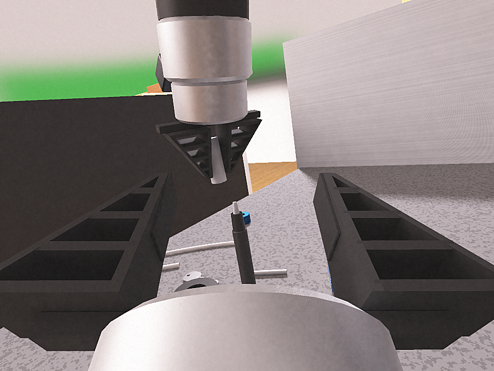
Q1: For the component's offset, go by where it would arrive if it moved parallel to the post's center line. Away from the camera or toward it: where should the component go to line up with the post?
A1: Toward it
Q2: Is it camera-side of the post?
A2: No.
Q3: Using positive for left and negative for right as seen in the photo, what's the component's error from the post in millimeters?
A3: +9.4 mm
